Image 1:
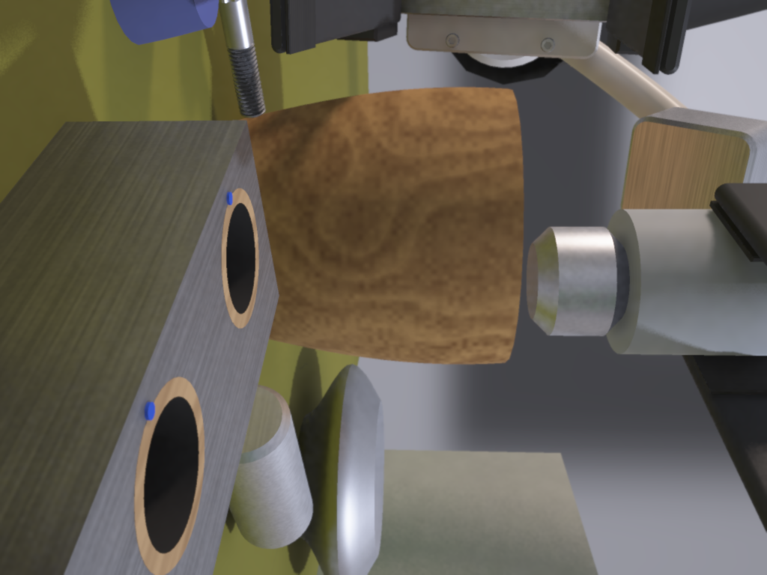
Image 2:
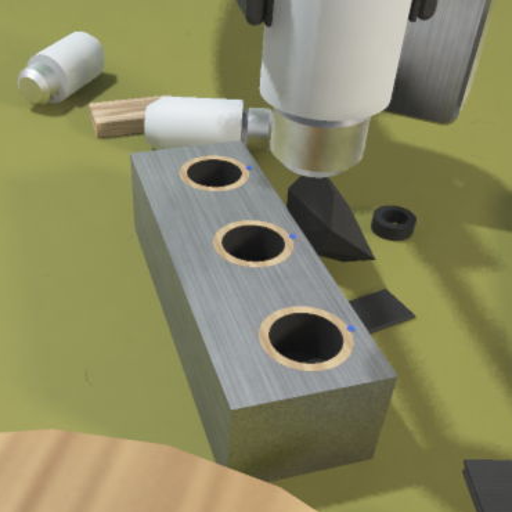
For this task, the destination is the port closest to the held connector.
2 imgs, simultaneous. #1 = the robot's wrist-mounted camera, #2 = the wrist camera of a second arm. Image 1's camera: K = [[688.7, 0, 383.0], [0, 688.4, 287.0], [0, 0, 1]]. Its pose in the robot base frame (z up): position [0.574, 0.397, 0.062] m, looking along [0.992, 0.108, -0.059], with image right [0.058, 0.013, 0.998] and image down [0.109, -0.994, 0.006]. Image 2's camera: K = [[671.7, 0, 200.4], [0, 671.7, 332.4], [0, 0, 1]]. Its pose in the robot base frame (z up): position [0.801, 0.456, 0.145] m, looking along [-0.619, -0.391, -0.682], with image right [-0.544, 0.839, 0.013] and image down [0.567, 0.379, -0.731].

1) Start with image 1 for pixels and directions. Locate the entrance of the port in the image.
(241, 258)

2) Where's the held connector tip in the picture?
(532, 281)

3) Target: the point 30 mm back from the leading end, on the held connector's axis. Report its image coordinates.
(718, 282)

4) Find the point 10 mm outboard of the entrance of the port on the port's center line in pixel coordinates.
(301, 258)

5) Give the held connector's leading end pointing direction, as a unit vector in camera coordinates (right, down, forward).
[-1.00, -0.01, 0.06]

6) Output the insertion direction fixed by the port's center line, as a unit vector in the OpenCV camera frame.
[-1.00, -0.01, 0.06]

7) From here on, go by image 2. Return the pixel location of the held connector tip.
(314, 161)

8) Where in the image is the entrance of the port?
(305, 337)

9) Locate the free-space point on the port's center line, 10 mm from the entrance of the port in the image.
(310, 306)

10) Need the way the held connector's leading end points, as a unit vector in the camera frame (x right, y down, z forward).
[-0.01, 0.73, 0.68]

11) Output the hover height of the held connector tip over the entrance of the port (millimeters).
48 mm

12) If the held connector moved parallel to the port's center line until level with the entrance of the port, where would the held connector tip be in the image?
(289, 338)

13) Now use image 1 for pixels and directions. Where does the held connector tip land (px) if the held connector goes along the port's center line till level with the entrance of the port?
(245, 279)

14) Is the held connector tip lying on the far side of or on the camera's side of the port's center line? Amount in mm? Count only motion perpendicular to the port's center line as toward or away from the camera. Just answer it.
Far side, 2 mm

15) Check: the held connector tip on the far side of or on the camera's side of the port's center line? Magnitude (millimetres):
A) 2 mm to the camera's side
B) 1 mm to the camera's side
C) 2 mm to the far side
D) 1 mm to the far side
C

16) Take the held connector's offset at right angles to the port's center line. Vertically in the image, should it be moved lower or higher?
Higher

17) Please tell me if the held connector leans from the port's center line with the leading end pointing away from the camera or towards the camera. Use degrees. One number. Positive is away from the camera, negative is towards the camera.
0.0

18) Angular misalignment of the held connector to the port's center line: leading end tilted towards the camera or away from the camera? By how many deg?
0.0 degrees
